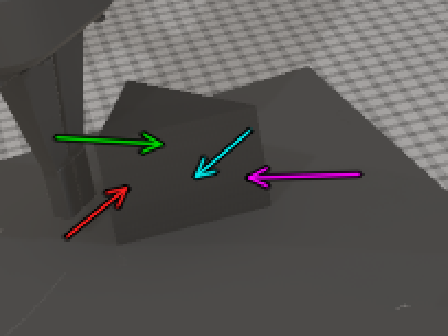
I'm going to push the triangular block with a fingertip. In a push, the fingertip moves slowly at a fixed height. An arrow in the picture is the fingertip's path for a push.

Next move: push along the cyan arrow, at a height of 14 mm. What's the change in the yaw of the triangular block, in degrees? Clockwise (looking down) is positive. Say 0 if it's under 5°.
27
